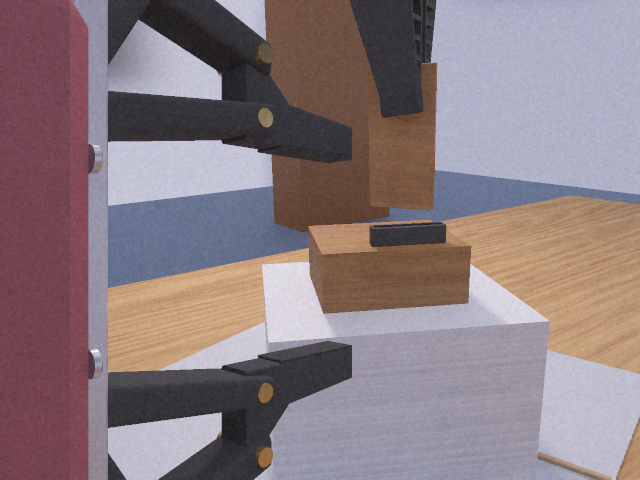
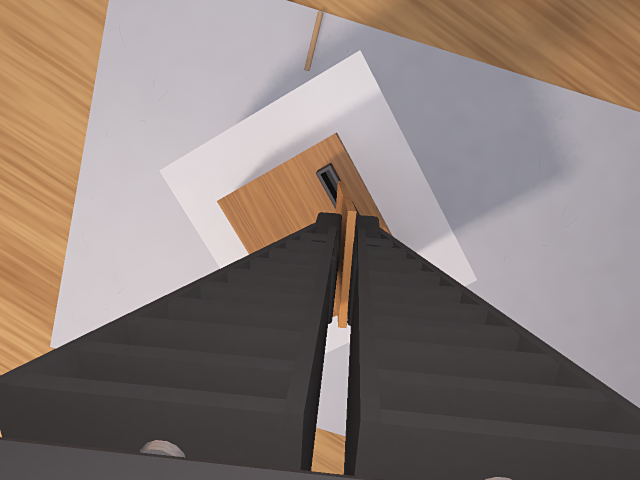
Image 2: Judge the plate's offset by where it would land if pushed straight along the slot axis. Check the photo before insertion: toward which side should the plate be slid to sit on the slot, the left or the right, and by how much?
The right, 3 mm

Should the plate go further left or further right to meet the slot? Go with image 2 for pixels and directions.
right

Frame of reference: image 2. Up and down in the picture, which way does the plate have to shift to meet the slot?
Up

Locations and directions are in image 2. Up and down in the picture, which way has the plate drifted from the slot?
Down

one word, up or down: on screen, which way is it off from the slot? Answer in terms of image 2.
down

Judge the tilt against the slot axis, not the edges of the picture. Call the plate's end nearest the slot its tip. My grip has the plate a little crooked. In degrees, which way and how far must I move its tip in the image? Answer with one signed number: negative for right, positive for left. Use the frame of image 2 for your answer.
-3°

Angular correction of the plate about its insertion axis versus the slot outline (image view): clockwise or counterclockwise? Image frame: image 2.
counterclockwise

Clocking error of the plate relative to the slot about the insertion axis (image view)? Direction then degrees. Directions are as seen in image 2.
CW 33 deg
